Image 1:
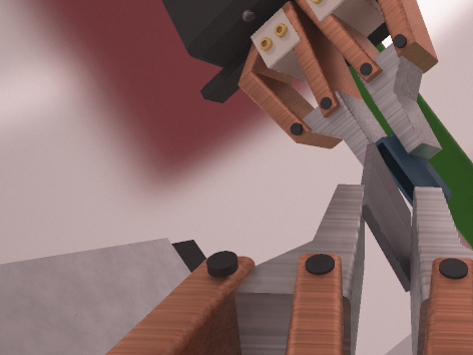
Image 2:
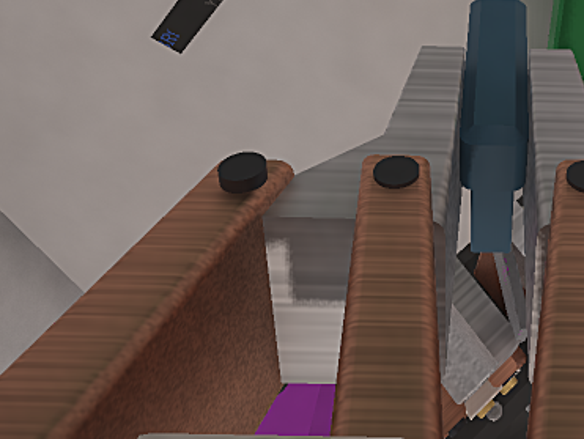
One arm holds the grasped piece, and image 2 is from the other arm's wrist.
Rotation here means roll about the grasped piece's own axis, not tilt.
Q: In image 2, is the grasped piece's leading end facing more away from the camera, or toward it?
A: Toward
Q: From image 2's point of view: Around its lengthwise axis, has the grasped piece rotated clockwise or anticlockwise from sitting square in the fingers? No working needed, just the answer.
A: Clockwise
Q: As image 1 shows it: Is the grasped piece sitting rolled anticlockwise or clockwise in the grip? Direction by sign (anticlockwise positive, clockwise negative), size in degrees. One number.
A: 27
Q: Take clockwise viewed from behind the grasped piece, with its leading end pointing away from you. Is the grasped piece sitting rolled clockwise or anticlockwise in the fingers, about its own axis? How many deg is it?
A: 27° anticlockwise
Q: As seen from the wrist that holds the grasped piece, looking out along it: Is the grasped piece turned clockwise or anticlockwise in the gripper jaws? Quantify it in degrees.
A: 27° anticlockwise
